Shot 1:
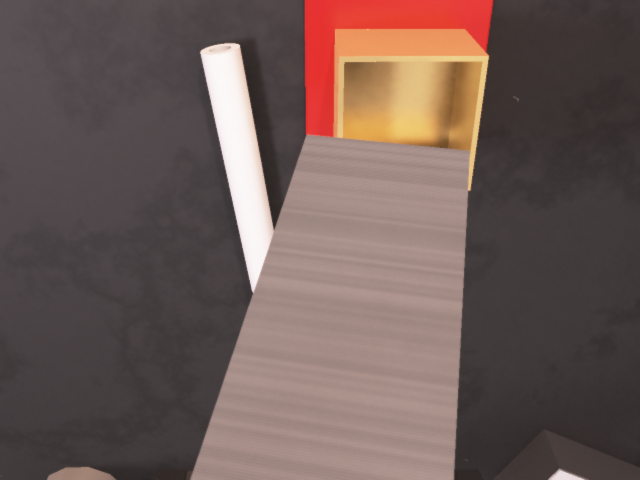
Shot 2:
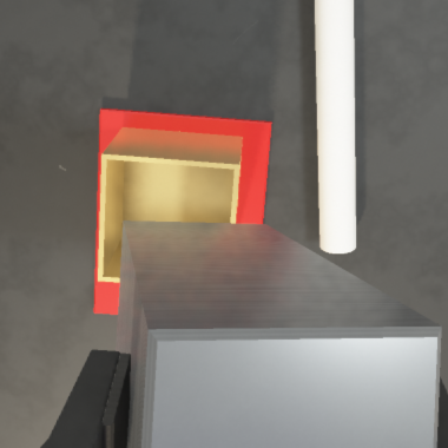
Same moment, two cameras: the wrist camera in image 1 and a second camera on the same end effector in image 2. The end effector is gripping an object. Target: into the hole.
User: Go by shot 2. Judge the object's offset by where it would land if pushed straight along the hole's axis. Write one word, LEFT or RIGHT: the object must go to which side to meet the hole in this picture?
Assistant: LEFT

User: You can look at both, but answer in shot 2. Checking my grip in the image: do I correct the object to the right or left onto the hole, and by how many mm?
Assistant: Left, 13.4 mm

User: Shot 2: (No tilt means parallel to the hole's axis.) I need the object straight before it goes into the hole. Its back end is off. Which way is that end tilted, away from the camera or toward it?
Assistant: Toward the camera.

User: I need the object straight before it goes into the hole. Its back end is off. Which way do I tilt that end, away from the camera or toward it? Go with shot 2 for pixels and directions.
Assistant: Away from the camera.

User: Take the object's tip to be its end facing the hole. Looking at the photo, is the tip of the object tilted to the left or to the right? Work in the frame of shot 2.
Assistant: To the left.

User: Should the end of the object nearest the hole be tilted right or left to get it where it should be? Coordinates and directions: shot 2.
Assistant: right

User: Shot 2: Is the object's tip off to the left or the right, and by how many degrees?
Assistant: The left, 8.5°
